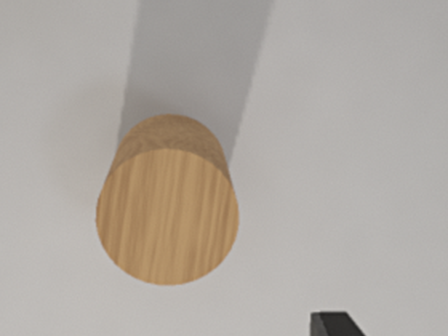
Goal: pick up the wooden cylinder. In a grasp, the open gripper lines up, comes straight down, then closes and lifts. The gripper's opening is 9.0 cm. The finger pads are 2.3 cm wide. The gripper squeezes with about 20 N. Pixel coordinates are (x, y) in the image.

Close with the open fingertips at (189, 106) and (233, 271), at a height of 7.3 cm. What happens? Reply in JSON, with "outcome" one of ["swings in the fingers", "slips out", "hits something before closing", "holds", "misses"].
{"outcome": "holds"}
